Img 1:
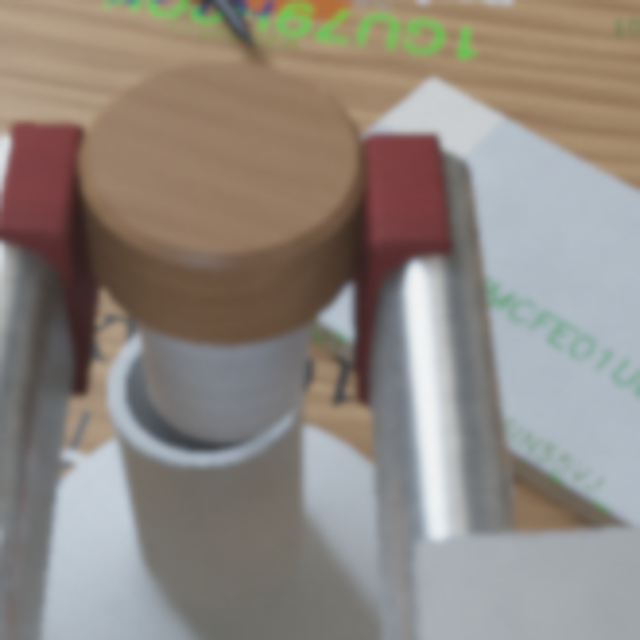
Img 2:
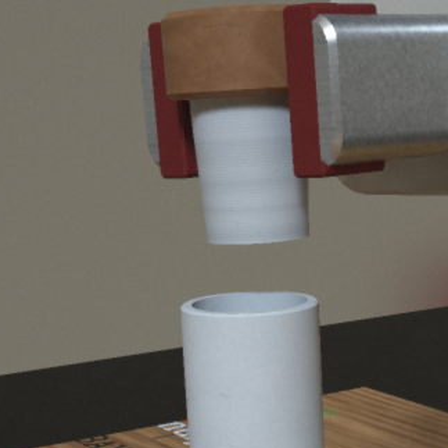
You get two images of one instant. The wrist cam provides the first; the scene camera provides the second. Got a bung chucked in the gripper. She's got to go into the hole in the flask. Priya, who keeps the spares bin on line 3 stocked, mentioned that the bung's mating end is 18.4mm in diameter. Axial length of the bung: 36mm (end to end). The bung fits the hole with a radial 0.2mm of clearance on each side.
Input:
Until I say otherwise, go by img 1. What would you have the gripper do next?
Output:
Swing the bung's rear end 2° to the left, pivoting on its lower end. Move the bung 2 mm to the left and 5 mm further from the camera. Then guide it straight in.
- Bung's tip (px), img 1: (225, 377)
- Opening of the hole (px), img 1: (205, 386)
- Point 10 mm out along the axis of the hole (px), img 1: (200, 335)
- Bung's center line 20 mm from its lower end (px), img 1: (224, 262)
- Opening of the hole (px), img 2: (249, 302)
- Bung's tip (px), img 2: (258, 238)
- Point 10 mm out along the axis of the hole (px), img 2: (246, 239)
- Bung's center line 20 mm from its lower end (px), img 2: (249, 113)
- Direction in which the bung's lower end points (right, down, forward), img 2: [0.06, 0.97, 0.22]
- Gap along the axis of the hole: 9 mm
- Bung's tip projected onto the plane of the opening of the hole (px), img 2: (261, 295)
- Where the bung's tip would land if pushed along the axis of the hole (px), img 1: (229, 424)
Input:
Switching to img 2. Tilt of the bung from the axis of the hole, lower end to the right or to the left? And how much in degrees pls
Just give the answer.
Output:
1° right
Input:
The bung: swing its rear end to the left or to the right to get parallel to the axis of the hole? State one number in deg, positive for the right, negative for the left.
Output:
1
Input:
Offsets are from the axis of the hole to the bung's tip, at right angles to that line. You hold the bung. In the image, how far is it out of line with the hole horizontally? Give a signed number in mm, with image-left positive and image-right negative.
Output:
-2 mm
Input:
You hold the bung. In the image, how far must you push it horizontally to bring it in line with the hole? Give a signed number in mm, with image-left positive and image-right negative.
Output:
+2 mm
